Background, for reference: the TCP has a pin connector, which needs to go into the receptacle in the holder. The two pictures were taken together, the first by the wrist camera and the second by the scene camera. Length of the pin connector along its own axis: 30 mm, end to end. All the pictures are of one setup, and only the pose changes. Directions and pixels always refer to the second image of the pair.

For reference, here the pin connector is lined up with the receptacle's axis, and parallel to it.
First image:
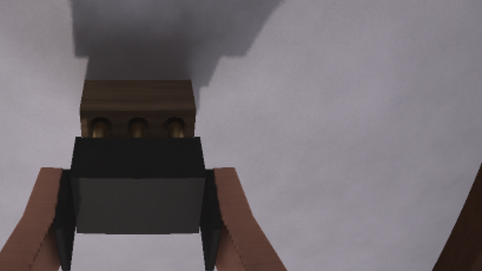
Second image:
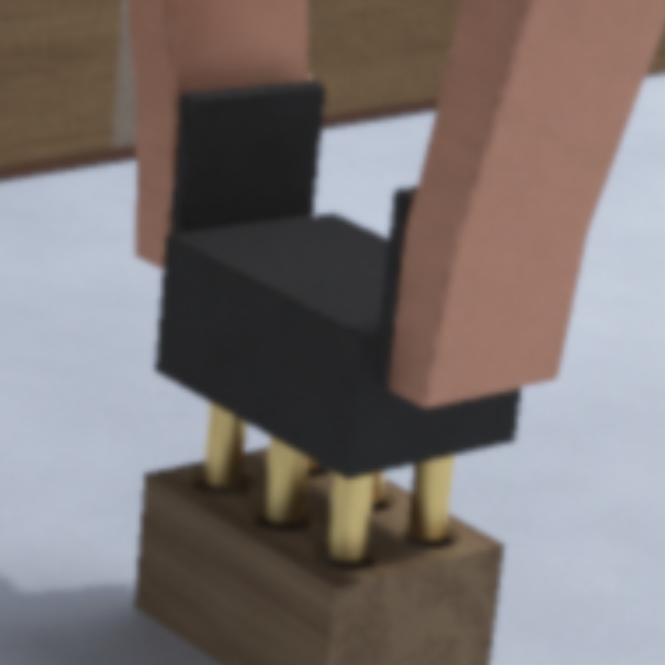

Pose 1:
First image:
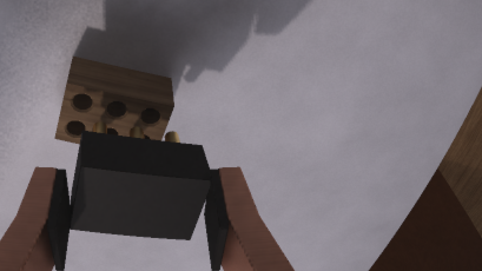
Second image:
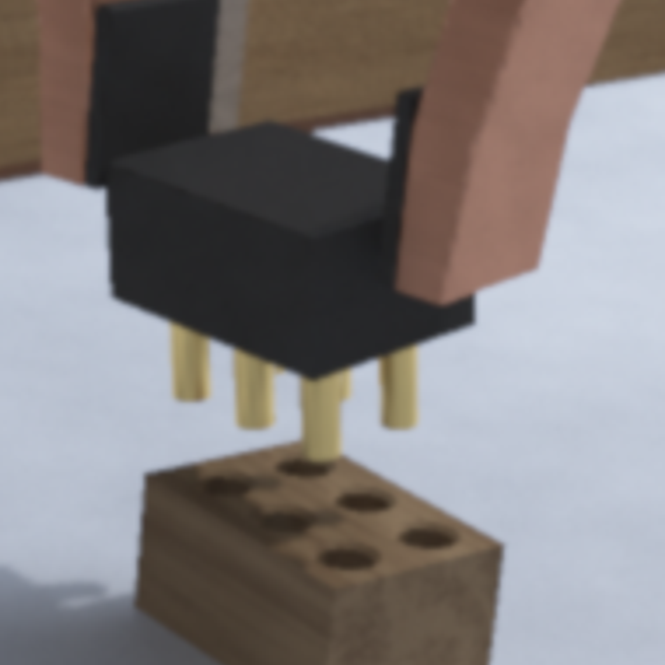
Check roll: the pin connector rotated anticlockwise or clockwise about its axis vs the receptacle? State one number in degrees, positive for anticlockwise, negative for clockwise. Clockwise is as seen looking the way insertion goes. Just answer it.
2.9
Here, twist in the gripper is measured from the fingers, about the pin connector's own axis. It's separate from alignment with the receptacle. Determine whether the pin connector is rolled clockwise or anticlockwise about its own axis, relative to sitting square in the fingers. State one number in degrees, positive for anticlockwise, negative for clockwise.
-11.5
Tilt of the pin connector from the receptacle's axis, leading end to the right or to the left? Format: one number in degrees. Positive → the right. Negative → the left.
6.5
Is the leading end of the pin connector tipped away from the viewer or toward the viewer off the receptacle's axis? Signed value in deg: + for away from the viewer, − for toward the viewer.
1.9
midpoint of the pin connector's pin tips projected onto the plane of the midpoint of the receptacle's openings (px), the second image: [287, 486]

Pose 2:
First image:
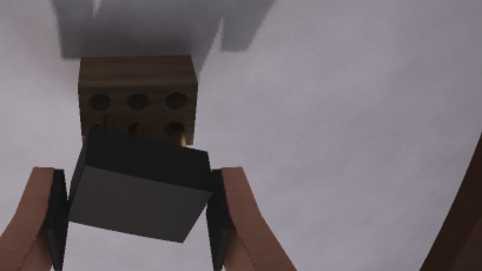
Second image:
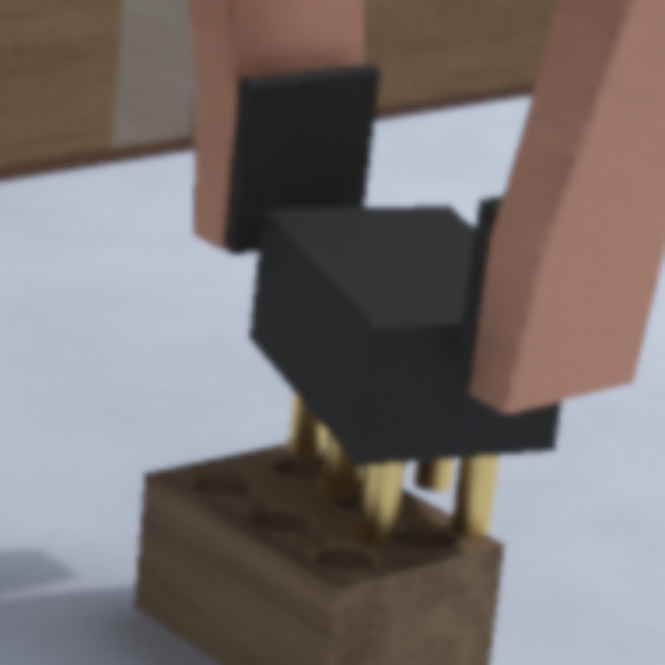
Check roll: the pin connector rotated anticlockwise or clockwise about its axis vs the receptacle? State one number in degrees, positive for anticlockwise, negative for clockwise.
-17.2
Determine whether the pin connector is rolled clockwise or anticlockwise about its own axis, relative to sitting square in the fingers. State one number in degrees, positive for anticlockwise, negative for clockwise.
-17.2
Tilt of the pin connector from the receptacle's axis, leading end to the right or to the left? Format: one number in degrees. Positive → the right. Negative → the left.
-0.7
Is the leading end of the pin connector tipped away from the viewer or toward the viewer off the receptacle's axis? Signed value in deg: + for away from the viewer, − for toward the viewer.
2.5
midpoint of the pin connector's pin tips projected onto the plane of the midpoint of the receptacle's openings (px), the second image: [385, 494]

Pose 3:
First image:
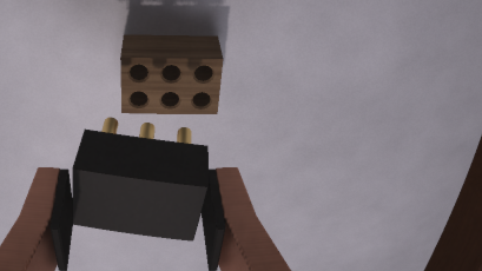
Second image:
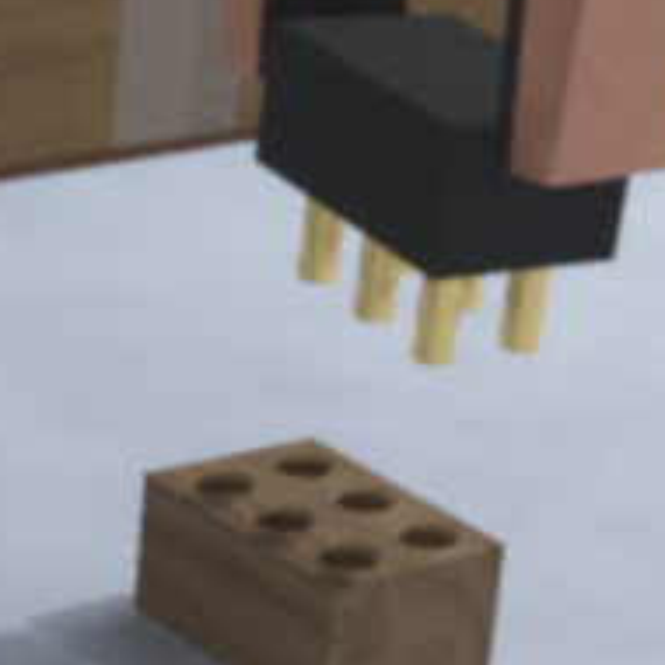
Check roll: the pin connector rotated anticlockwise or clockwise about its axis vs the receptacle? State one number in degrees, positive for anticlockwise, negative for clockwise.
-5.2
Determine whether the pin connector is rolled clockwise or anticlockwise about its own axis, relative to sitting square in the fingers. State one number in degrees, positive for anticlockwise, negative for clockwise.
-5.2
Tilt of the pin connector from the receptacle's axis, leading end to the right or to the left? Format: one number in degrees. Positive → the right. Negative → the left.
-2.6
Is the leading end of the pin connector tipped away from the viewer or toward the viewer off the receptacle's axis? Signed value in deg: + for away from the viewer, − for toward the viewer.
3.0
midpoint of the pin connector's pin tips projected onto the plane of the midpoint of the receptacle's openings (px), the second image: [391, 528]

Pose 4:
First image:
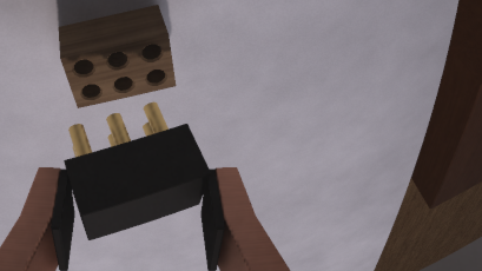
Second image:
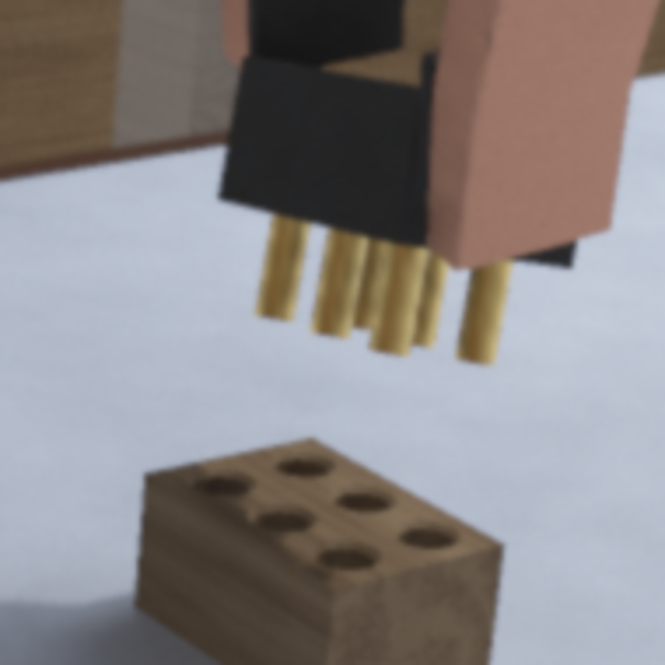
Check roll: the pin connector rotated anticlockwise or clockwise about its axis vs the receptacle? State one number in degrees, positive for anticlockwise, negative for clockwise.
-6.5
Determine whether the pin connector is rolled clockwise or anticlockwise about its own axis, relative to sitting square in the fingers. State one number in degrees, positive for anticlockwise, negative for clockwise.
-0.8
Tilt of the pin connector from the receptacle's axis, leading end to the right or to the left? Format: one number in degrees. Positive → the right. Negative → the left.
-4.3
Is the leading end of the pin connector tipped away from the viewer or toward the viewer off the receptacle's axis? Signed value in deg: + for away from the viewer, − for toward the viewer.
-14.8
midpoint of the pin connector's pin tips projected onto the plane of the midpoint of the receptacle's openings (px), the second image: [353, 524]
